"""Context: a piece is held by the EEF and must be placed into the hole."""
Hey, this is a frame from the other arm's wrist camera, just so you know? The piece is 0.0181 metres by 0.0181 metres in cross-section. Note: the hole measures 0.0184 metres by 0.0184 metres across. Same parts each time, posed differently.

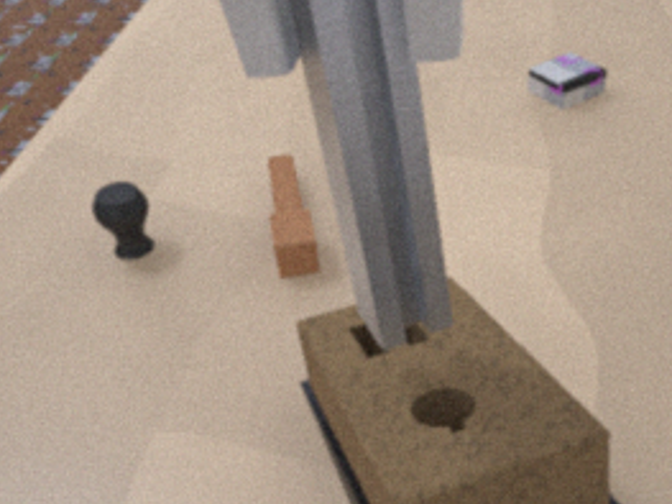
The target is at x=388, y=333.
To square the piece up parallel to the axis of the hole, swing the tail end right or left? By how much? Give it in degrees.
2° right
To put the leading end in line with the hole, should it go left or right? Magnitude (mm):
5 mm left
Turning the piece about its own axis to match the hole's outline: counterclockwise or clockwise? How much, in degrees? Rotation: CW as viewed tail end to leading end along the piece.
1° clockwise
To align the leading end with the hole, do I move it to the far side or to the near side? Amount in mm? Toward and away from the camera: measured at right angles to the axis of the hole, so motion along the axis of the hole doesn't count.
23 mm to the far side

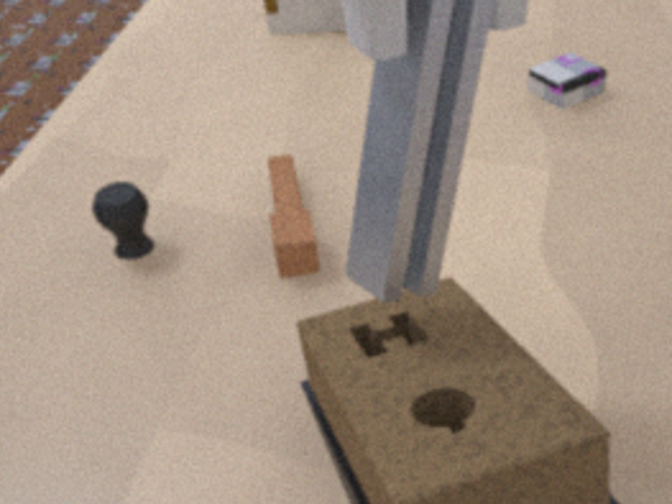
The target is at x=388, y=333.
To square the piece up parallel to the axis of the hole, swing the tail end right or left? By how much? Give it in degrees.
17° left
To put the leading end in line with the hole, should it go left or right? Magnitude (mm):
2 mm left
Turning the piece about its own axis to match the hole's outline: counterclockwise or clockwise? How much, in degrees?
16° clockwise
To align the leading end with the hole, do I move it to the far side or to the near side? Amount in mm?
1 mm to the near side

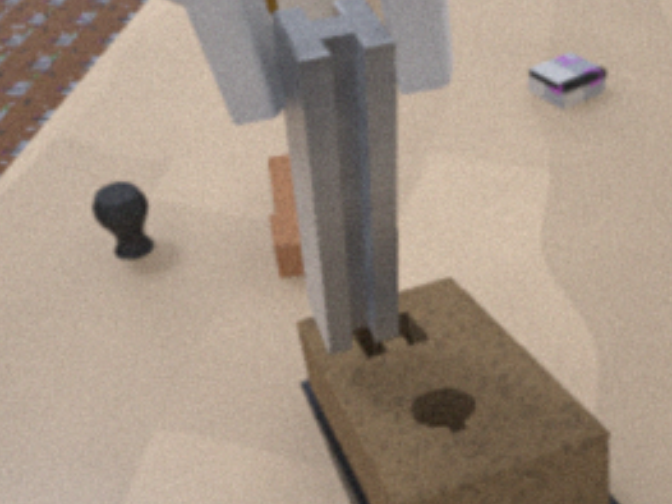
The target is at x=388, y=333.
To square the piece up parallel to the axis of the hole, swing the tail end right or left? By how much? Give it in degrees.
5° left
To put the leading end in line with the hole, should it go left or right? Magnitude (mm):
9 mm right
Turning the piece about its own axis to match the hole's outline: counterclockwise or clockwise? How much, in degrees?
1° counterclockwise
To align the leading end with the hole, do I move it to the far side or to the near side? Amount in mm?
14 mm to the far side

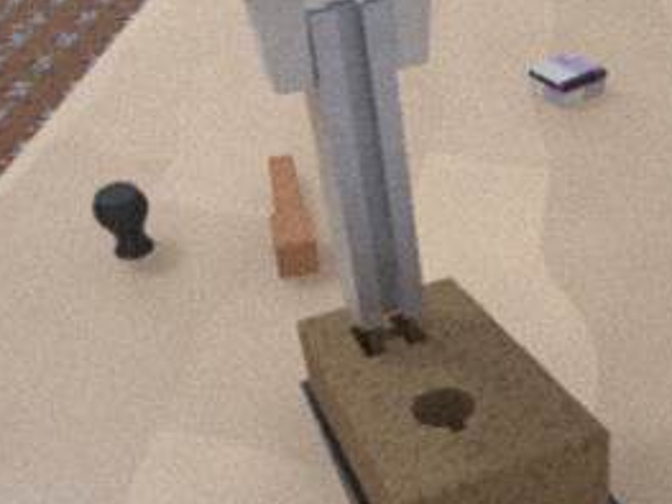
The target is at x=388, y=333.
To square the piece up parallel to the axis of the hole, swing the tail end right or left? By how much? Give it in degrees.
0°
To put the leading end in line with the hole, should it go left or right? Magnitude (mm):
0 mm
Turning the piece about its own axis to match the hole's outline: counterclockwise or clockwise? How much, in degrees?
0°
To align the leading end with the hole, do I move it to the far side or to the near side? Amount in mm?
0 mm

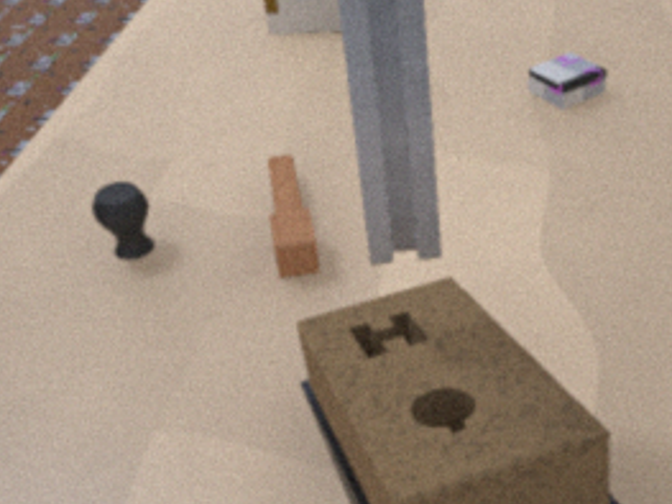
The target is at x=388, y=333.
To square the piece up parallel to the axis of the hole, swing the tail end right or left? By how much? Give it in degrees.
2° left
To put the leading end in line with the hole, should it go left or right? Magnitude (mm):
8 mm left
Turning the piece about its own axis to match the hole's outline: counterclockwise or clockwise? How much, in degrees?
18° counterclockwise
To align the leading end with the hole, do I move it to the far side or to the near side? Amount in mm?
3 mm to the far side

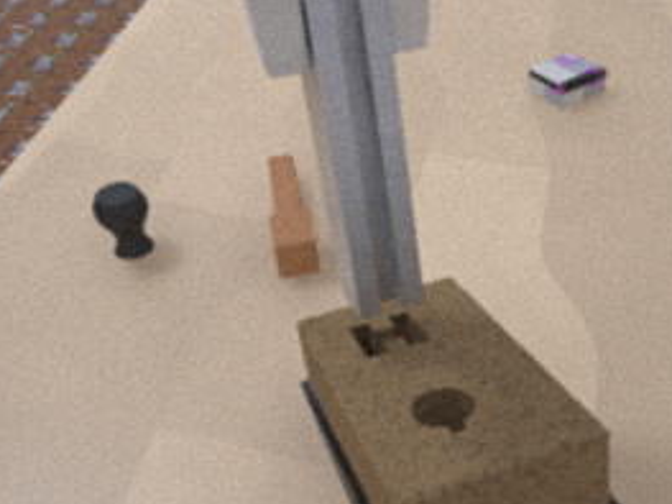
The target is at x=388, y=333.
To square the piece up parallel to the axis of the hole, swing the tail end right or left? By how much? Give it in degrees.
0°
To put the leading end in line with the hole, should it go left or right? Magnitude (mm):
0 mm
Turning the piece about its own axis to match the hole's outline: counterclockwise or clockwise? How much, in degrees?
0°
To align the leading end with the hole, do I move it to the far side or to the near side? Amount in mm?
0 mm

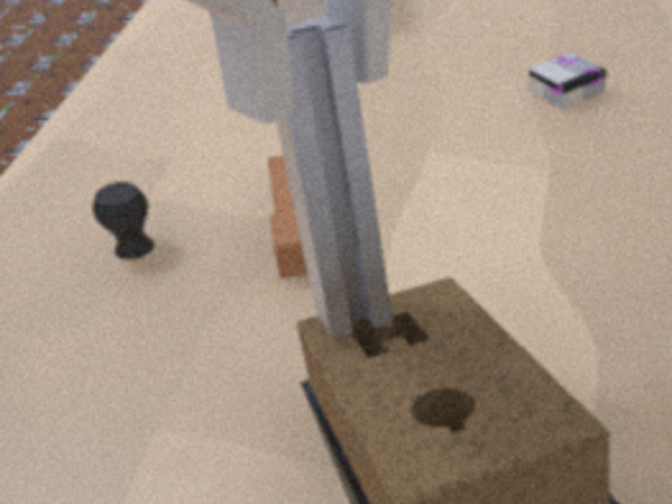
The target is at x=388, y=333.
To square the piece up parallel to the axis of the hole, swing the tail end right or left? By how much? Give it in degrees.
0°
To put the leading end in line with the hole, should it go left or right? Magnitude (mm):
9 mm right
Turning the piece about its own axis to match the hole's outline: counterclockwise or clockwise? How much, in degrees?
0°
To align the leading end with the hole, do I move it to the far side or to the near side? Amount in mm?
9 mm to the near side

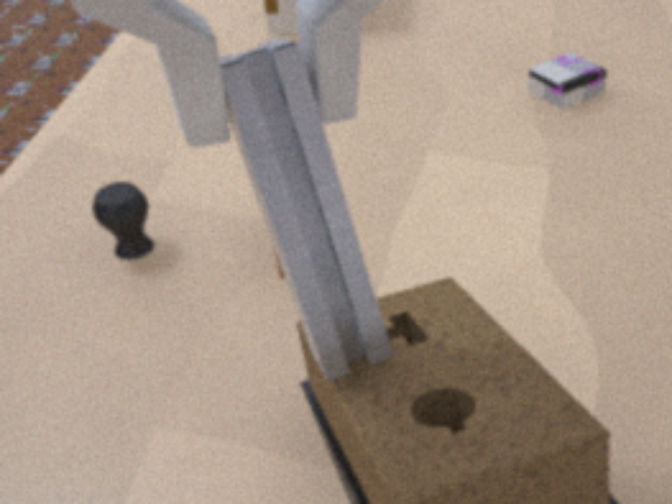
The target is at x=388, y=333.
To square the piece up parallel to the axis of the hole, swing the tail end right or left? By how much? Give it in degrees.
7° right
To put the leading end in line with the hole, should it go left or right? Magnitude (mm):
11 mm right
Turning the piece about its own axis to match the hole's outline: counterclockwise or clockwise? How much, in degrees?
1° counterclockwise
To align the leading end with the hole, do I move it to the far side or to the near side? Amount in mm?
12 mm to the far side
